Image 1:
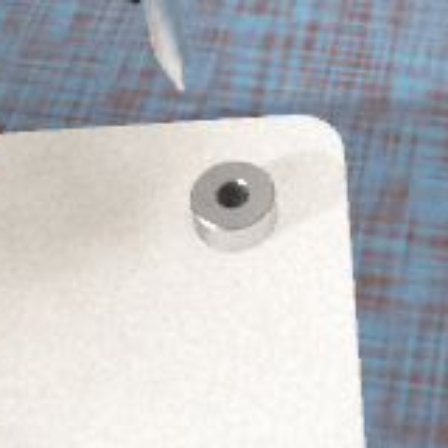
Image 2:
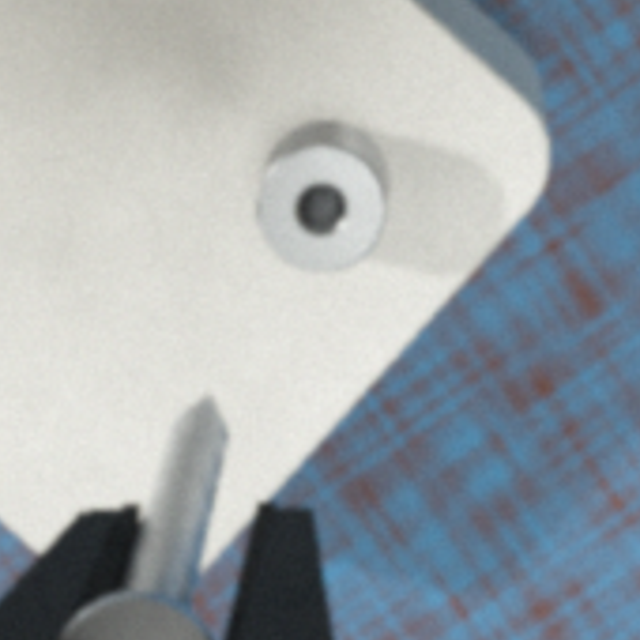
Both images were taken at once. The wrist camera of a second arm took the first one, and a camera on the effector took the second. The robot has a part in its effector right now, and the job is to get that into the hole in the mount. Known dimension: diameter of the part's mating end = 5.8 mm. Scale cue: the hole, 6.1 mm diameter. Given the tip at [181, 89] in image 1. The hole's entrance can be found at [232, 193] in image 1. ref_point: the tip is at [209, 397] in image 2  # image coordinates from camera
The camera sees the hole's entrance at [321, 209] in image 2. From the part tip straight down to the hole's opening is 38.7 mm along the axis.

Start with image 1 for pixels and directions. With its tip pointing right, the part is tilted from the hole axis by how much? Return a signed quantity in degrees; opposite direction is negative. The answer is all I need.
2

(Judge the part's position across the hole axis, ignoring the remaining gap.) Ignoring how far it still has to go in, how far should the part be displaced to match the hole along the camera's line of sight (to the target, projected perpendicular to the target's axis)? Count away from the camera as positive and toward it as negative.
+6.2 mm

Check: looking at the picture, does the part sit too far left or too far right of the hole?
Too far left

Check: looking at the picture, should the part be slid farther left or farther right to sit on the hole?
Farther right

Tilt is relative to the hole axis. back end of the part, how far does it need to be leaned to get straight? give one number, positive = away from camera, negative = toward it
-5°

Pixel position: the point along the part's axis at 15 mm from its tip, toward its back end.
[166, 20]

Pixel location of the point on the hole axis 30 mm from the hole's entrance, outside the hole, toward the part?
[216, 90]

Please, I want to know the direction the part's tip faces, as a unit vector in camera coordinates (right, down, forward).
[0.06, 0.75, 0.66]

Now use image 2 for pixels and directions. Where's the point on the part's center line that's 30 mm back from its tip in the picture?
[166, 560]

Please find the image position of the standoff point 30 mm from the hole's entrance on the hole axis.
[299, 332]

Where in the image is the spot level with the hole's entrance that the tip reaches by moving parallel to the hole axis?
[254, 225]

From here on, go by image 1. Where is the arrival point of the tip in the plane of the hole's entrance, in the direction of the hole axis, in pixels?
[206, 226]

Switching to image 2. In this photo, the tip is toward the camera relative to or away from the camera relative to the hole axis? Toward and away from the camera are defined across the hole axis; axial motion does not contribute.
Away

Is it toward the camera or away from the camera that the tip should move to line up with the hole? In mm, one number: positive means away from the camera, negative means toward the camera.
-3.7
